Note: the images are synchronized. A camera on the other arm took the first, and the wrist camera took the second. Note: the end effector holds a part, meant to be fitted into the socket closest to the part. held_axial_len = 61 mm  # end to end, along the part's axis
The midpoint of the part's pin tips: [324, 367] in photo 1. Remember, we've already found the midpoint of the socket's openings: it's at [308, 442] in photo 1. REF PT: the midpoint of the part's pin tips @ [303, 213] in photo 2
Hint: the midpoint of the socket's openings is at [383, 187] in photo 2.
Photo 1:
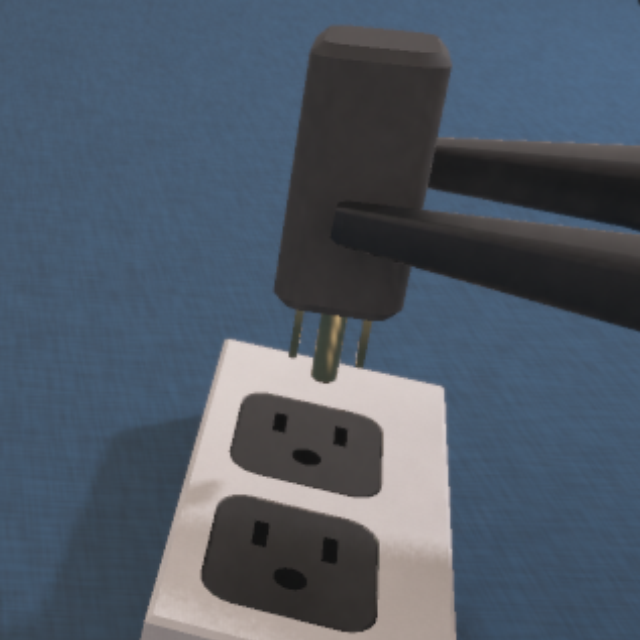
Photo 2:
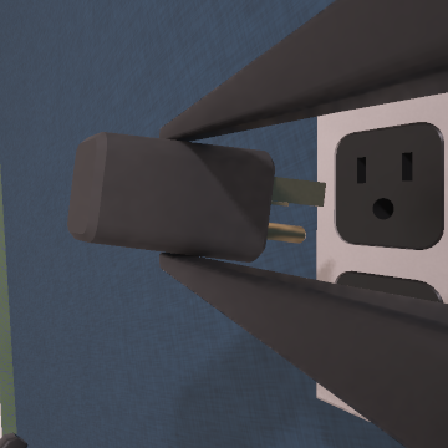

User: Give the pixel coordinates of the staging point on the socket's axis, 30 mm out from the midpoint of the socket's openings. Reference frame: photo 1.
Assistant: [344, 313]
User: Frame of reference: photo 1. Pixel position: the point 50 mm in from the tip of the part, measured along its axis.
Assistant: [371, 102]
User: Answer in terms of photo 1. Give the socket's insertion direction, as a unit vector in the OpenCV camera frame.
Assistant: [-0.12, 0.84, 0.54]
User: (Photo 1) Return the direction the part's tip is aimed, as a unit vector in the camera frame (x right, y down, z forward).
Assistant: [-0.06, 0.90, 0.43]
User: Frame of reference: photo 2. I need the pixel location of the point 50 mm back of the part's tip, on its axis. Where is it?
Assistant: [120, 191]
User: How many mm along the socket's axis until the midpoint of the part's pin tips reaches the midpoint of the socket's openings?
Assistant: 22 mm
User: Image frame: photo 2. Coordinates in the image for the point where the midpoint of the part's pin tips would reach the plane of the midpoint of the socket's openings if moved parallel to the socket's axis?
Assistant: [378, 215]
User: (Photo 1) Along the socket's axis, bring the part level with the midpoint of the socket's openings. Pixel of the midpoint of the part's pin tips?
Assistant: [299, 460]
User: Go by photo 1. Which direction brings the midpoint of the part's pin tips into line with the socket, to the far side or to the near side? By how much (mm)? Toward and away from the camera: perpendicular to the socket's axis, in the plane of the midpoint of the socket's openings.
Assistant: far side, 8 mm
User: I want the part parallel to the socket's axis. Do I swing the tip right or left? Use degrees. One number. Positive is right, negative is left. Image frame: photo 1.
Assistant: -5.0
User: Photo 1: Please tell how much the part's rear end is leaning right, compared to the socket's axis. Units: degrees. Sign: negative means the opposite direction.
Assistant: -5.0
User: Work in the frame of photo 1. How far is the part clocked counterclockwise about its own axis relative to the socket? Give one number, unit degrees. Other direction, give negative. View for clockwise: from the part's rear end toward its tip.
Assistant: -0.9
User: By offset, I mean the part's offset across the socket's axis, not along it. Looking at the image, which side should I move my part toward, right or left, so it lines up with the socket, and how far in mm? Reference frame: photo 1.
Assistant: Right, 1 mm
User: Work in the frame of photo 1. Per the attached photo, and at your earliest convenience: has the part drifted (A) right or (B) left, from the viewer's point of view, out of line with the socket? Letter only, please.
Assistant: B
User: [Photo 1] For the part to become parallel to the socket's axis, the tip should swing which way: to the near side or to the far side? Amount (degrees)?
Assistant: far side, 5.7°
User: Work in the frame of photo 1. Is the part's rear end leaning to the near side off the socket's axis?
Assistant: no
